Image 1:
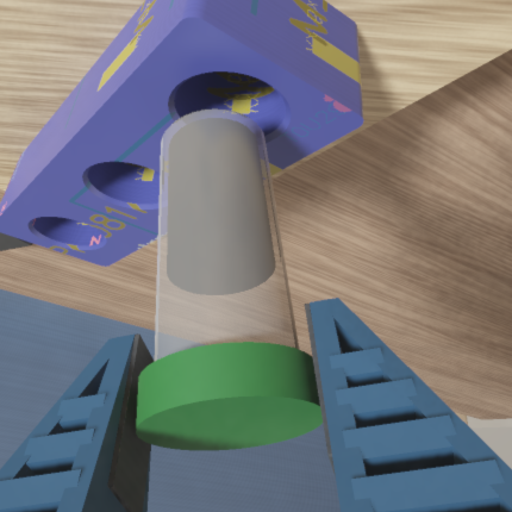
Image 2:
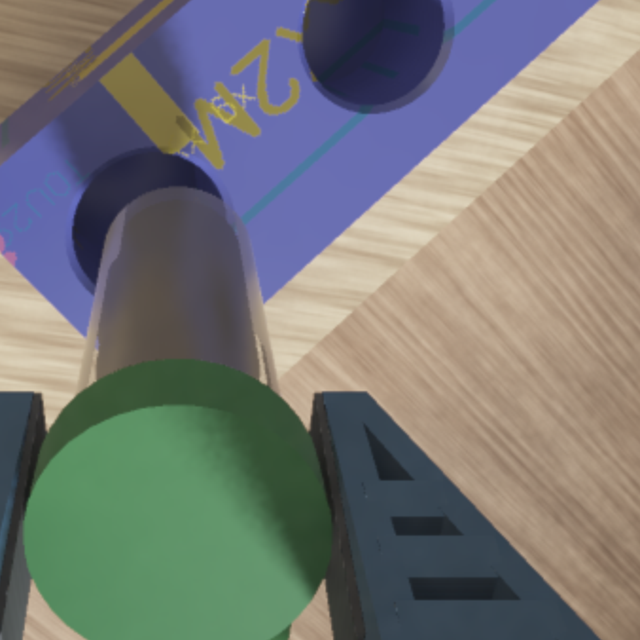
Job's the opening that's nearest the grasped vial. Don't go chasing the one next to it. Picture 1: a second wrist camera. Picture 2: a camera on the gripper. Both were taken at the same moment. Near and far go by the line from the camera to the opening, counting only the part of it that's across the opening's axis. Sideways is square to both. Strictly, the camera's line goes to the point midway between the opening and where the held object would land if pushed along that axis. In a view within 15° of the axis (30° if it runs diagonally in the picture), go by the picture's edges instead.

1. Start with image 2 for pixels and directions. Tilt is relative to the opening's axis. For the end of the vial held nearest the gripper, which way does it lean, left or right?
left
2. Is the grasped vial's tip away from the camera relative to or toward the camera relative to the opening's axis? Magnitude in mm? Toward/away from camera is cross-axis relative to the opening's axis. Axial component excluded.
away, 1.8 mm
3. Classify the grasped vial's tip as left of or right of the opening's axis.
right
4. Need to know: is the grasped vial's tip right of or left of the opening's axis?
right
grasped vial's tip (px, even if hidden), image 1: (213, 142)
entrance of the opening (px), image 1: (229, 113)
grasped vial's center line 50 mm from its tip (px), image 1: (229, 385)
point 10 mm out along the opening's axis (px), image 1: (224, 148)
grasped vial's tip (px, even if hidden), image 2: (177, 253)
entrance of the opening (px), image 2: (152, 231)
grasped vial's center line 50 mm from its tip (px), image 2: (177, 493)
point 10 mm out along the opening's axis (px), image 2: (163, 253)
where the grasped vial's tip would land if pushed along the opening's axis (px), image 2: (167, 234)
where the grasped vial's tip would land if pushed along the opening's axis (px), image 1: (217, 111)
